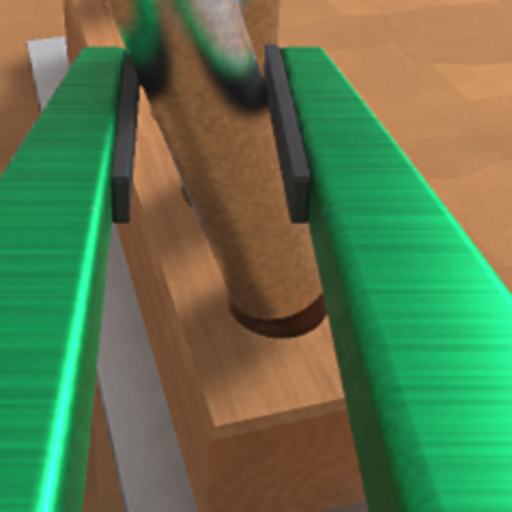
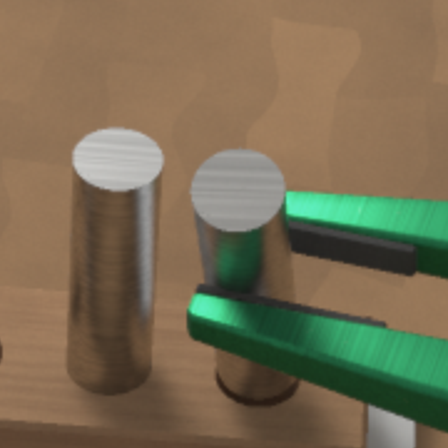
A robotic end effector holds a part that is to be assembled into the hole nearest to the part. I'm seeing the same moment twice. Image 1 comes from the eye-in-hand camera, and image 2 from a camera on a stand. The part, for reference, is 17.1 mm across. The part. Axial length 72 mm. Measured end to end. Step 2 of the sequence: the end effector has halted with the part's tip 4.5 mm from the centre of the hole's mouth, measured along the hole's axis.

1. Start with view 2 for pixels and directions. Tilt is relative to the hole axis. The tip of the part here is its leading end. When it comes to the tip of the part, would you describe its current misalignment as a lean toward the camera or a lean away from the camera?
Away
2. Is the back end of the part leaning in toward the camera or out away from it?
toward
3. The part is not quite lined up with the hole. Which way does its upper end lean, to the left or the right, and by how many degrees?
To the left, 5°
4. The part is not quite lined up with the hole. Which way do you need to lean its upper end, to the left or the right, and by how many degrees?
To the right, 5°
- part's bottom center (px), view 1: (278, 279)
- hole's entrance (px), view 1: (277, 299)
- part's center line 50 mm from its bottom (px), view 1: (182, 29)
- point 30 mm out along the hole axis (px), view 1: (287, 156)
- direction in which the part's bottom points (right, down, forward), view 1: [0.32, 0.84, 0.44]
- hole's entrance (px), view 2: (257, 375)
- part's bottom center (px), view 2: (258, 360)
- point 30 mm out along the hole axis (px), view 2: (267, 270)
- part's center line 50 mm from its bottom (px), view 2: (244, 245)
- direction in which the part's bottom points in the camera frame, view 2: [0.06, 0.47, 0.88]
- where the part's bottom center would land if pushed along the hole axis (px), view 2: (257, 375)
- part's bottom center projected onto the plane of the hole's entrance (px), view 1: (276, 298)
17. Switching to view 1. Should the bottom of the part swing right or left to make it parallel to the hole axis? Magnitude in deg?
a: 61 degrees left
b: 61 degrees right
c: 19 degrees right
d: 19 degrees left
d
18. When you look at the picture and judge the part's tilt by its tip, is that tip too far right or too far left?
The tip is too far right.
